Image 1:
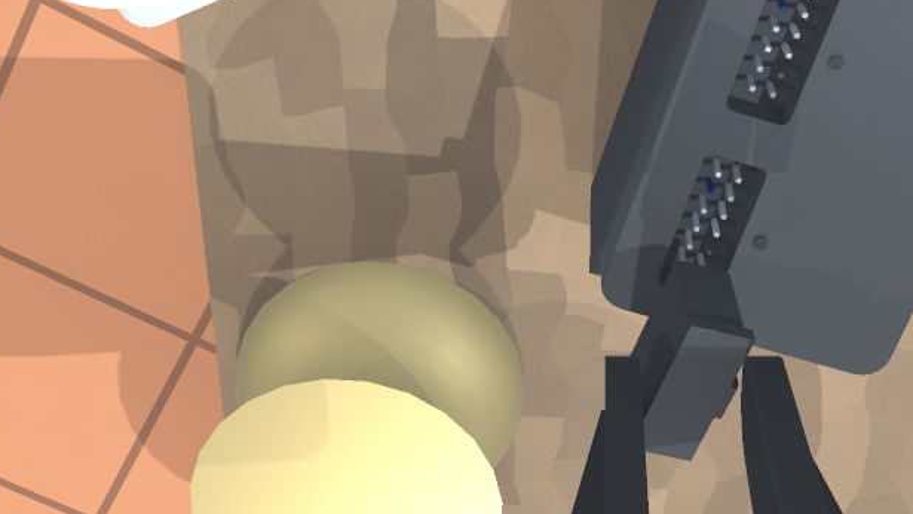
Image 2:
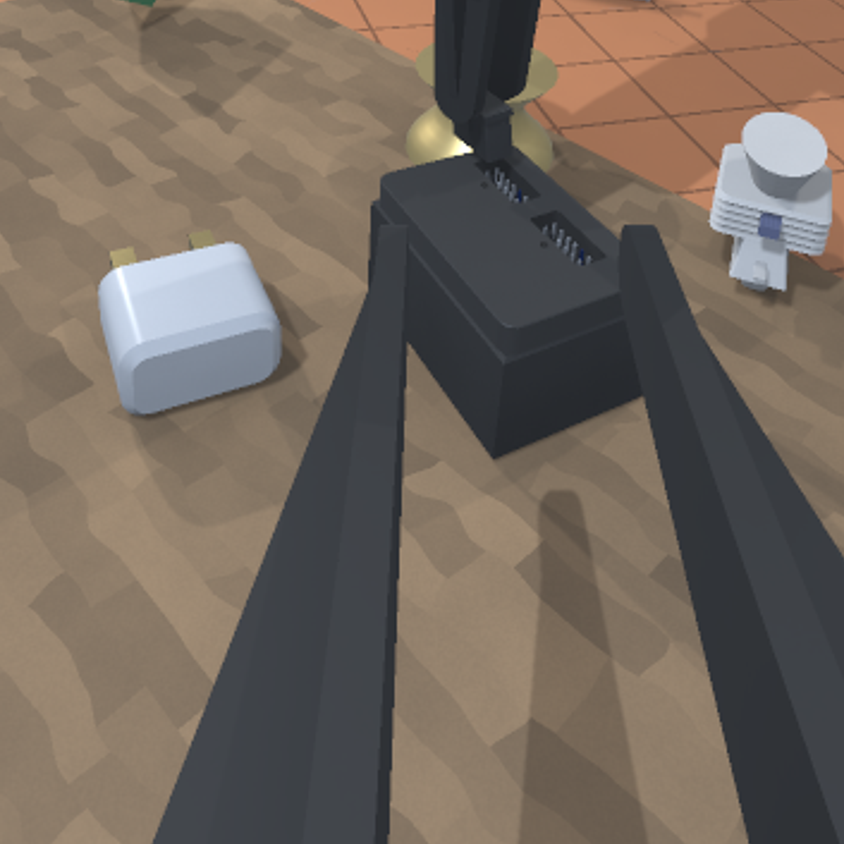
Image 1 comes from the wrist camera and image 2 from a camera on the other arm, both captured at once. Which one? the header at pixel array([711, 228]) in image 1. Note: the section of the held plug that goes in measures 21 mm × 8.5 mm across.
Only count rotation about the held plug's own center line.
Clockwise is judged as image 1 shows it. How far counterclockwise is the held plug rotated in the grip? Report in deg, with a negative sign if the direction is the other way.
-19.8

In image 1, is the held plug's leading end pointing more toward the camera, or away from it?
away
